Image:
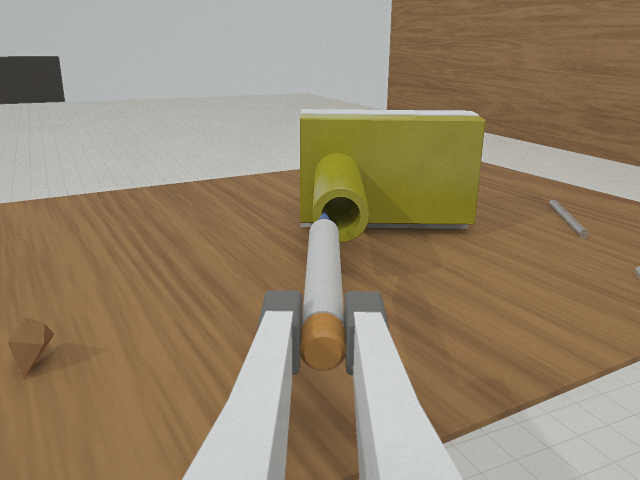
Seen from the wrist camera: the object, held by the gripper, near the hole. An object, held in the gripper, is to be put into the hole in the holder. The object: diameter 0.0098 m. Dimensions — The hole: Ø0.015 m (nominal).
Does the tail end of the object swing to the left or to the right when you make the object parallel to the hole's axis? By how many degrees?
0°

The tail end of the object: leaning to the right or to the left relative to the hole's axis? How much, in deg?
0°

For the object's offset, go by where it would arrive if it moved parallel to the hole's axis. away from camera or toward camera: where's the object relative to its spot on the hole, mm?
toward camera, 2.9 mm
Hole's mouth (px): (340, 215)
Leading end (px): (324, 213)
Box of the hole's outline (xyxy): [321, 196, 360, 234]
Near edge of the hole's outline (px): (340, 196)
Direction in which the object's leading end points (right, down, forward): [0.01, -0.34, 0.94]
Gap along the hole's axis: 5.6 mm
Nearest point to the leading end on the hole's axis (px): (341, 220)
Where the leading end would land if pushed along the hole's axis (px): (324, 209)
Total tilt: 0°
